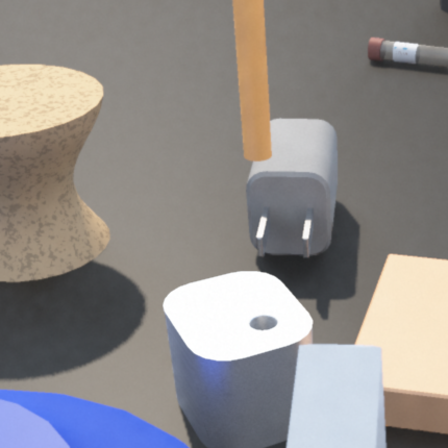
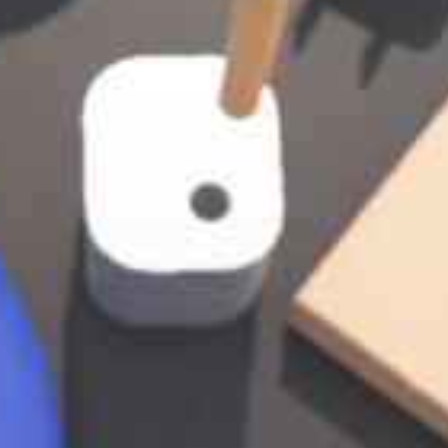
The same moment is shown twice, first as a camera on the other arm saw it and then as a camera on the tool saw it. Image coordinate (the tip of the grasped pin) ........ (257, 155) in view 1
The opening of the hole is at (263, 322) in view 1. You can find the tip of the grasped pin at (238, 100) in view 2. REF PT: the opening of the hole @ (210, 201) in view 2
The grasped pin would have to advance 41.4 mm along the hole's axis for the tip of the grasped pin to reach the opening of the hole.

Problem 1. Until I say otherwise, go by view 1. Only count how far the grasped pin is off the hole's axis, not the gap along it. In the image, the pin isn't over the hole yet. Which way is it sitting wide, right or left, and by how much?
Right, 1.3 mm

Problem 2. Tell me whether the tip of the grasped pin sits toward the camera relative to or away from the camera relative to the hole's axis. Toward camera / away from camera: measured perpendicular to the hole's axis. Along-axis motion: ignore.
Toward

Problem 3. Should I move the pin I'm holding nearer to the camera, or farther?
I should move it farther.

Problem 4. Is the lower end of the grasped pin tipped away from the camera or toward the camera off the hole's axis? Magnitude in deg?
0°
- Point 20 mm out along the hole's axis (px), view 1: (257, 243)
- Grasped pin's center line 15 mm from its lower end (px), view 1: (253, 80)
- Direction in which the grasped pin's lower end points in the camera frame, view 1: [-0.02, 0.81, 0.58]
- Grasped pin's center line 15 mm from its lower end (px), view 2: (252, 40)
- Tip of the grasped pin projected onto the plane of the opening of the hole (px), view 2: (210, 226)
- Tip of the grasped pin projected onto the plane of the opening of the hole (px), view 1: (269, 331)
